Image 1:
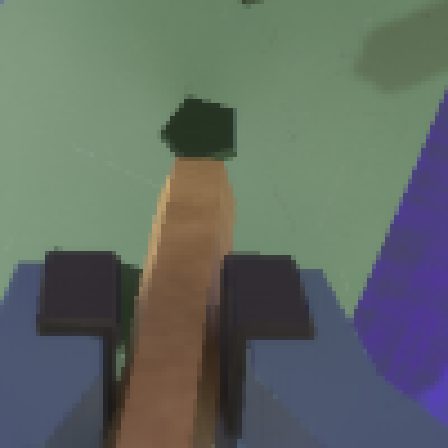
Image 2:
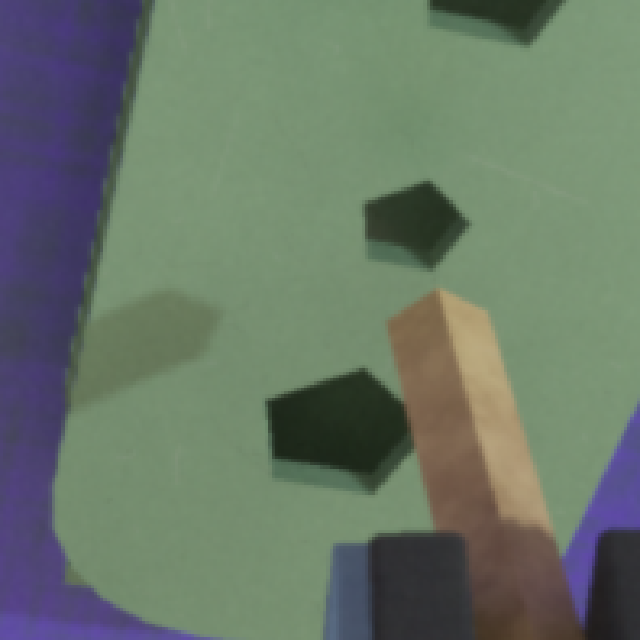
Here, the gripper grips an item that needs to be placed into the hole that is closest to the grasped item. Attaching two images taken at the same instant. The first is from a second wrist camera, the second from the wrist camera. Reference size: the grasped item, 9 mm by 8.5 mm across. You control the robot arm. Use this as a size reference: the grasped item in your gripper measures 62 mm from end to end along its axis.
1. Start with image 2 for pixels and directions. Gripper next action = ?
Swing the item's back end 5° left, pivoting on its tip. Turn it 15° clockwise, as seen from its back end. Shift the item 1 mm left. Then slide it straight in.
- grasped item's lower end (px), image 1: (198, 188)
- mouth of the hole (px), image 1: (201, 134)
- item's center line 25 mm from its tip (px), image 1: (182, 288)
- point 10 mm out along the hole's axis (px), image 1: (204, 166)
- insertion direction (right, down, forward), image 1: [0.01, -0.39, 0.92]
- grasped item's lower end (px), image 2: (435, 327)
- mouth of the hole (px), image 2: (412, 227)
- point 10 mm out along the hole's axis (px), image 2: (420, 293)
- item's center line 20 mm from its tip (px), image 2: (477, 487)
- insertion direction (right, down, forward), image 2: [-0.03, -0.68, 0.73]
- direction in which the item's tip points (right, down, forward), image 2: [-0.12, -0.69, 0.71]
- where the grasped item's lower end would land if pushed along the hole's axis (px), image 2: (422, 223)
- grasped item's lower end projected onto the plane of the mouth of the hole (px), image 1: (194, 136)
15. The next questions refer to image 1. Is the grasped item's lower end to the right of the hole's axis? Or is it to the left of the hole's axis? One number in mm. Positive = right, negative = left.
-1
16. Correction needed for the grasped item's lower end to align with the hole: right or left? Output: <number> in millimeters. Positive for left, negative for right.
-1
